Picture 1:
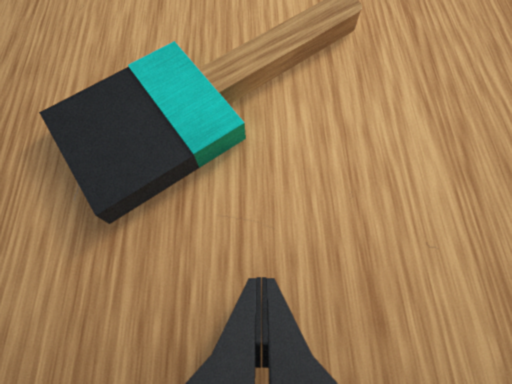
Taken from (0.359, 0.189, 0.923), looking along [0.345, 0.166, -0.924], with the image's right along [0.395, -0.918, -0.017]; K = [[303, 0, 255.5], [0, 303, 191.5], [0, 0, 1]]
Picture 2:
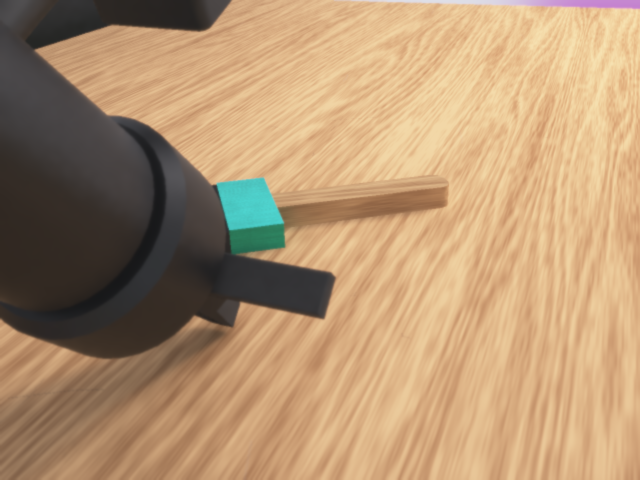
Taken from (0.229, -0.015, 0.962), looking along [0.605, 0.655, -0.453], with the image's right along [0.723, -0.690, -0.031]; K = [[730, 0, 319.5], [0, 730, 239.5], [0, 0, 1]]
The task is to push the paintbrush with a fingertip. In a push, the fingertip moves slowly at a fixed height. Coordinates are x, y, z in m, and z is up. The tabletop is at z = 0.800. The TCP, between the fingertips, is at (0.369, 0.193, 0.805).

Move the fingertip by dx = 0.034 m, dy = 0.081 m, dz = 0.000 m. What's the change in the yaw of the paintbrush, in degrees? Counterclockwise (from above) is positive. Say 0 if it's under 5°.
-19

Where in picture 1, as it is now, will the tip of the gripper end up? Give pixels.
(127, 141)

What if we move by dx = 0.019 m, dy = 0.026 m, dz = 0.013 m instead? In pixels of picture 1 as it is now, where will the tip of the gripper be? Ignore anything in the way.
(216, 207)
